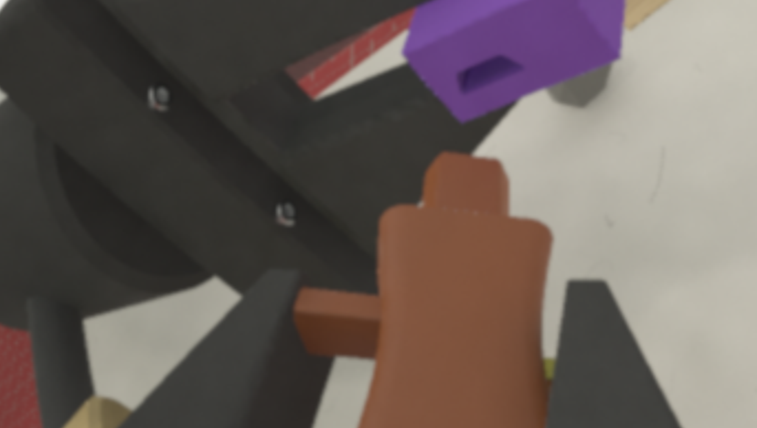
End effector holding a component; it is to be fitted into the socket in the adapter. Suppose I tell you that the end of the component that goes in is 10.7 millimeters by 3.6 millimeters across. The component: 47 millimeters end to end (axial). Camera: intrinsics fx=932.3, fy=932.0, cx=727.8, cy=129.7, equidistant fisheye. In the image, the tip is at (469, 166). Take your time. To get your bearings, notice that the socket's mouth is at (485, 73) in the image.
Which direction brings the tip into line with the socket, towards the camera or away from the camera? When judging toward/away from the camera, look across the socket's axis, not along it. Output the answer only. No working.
away
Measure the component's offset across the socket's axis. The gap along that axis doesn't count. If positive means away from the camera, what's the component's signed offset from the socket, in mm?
-1.8 mm
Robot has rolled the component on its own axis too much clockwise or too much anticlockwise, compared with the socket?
clockwise
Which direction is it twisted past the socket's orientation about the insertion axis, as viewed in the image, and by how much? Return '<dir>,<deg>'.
clockwise,41
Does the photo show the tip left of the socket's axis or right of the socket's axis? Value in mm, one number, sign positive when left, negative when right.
-0.6
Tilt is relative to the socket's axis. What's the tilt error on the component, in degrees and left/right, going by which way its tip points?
5° left
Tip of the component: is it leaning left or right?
Left.
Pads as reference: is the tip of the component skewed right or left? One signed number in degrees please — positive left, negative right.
11
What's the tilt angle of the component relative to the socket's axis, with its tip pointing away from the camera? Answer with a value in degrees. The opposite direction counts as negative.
12
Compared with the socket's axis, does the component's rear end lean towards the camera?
yes
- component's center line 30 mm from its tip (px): (460, 346)
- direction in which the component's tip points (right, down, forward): [-0.18, -0.57, 0.80]
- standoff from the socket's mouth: 19.2 mm
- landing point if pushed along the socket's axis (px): (492, 65)
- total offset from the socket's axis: 1.9 mm
